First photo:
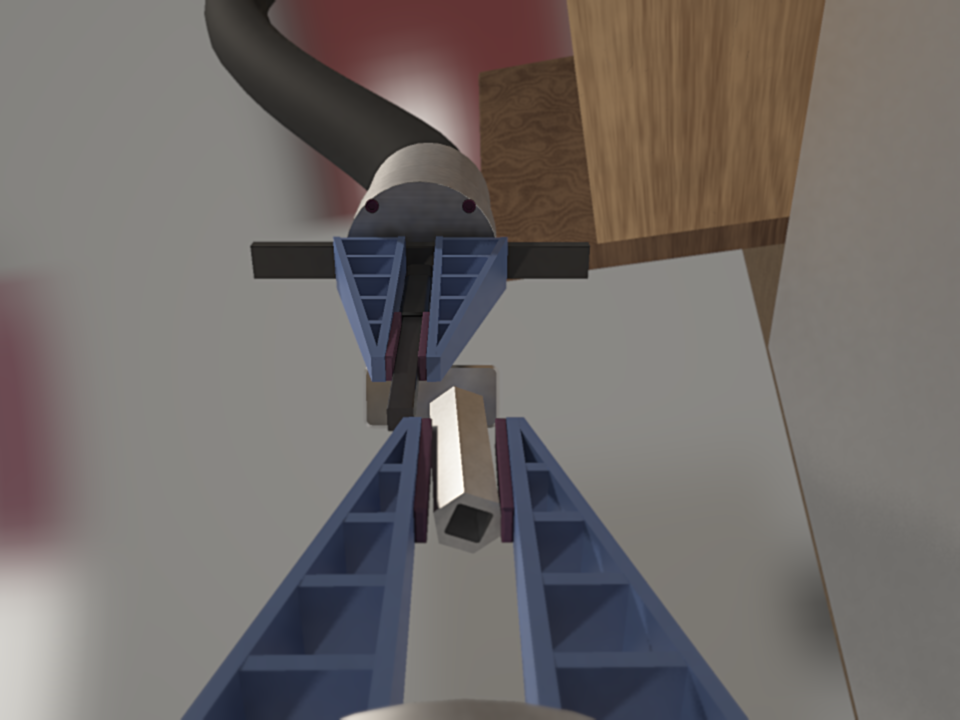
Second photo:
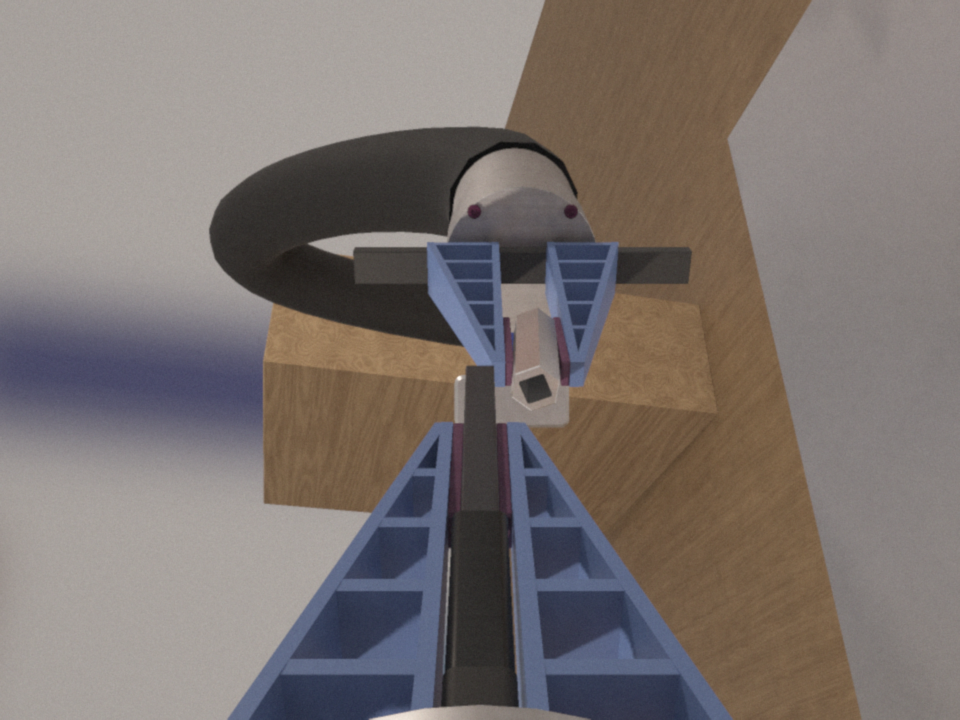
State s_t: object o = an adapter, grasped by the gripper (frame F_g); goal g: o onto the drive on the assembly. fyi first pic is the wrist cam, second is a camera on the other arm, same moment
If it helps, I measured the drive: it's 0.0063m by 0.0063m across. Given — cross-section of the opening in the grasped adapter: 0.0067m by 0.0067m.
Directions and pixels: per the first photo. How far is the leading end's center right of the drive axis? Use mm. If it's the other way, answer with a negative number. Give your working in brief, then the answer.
Leading end at [458, 412], drive at [400, 419]
Gap along the axis ≈ 16.5 mm
Pushed straight on, it lands at [458, 377]
Its miss has a component of 54.7 px right
Scale that way ≈ 4.28 px/mm
Offset = 54.7 / 4.28 = 12.8 mm
Answer: 12.8

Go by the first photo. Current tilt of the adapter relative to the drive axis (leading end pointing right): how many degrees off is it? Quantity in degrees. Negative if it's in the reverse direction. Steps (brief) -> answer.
Leading end at [458, 412]
30 mm back along its center line: [465, 492]
If it were straight, that would be at [457, 492]
The difference has a component of 8.3 px right
At about 5.54 px/mm, that's 8.3 / 5.54 = 1.5 mm
Its back end leans asin(1.5 / 30) = 3° that way, so its leading end points left
Answer: -3

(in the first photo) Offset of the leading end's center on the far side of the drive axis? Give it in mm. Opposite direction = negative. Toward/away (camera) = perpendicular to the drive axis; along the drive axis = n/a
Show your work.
Leading end at [458, 412], drive at [400, 419]
Gap along the axis ≈ 16.5 mm
Pushed straight on, it lands at [458, 377]
Its miss has a component of 46.3 px toward the camera
Scale that way ≈ 3.78 px/mm
Offset = 46.3 / 3.78 = 12.2 mm
Answer: -12.2

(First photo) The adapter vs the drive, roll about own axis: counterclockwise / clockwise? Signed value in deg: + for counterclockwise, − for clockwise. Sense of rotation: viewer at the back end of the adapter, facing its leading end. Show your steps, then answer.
Across its leading end, its midline runs from [431, 403] to [484, 421]
Matched to the drive, that would run from [429, 413] to [486, 411]
So it's rolled about 23° clockwise
Answer: -23
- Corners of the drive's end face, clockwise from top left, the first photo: [386, 408], [413, 408], [414, 431], [387, 431]
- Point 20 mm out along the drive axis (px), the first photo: [394, 465]
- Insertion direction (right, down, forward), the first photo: [-0.02, -0.43, 0.90]
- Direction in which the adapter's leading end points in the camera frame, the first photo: [-0.07, -0.43, 0.90]
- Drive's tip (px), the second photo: [480, 378]
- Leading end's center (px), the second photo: [535, 388]
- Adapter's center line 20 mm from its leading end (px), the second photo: [534, 355]
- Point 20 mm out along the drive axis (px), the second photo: [480, 342]
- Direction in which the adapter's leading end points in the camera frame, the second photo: [-0.05, 0.42, -0.91]
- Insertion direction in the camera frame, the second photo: [0.00, 0.42, -0.91]
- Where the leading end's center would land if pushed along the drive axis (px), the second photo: [539, 421]
